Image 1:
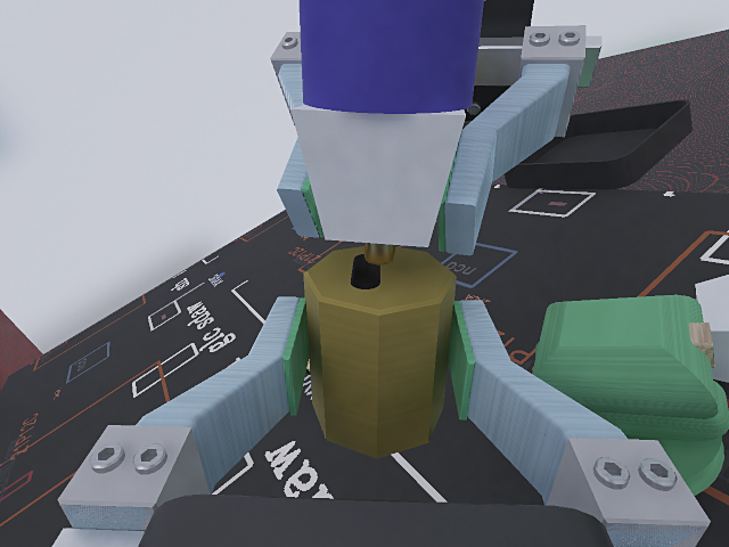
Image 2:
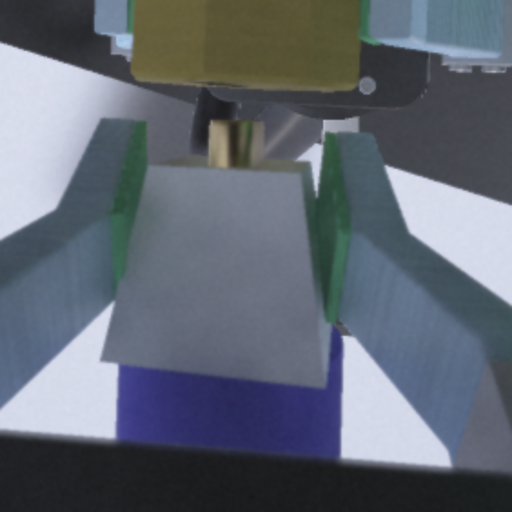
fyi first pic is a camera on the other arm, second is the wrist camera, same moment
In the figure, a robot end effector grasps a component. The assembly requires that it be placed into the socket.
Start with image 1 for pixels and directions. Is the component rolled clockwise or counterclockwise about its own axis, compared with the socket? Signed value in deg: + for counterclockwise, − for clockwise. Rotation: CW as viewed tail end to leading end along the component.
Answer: -7

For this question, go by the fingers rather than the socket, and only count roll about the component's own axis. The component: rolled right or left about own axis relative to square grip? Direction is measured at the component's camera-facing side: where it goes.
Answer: Right

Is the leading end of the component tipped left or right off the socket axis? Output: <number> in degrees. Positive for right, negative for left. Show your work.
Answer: Leading end at (382, 248)
50 mm back along its center line: (389, 58)
If it were straight, that would be at (385, 58)
The difference has a component of 3.5 px right
At about 4.13 px/mm, that's 3.5 / 4.13 = 0.8 mm
Its tail end leans asin(0.8 / 50) = 1° that way, so its leading end points left
Final answer: -1

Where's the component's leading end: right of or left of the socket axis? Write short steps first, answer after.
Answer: Leading end at (382, 248), socket at (366, 270)
Gap along the axis ≈ 6.8 mm
Pushed straight in, it lands at (382, 269)
Its miss has a component of 15.7 px right
Scale that way ≈ 3.35 px/mm
Offset = 15.7 / 3.35 = 4.7 mm
Final answer: Right
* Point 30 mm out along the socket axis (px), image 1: (366, 169)
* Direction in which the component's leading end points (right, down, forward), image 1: [-0.02, 0.90, 0.44]
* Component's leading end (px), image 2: (238, 120)
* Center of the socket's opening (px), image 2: (218, 84)
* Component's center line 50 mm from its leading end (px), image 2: (230, 385)
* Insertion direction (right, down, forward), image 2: [0.05, -1.00, 0.04]
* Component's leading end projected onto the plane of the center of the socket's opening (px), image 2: (240, 85)

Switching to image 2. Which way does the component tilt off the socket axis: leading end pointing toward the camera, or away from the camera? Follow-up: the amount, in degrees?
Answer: 0°
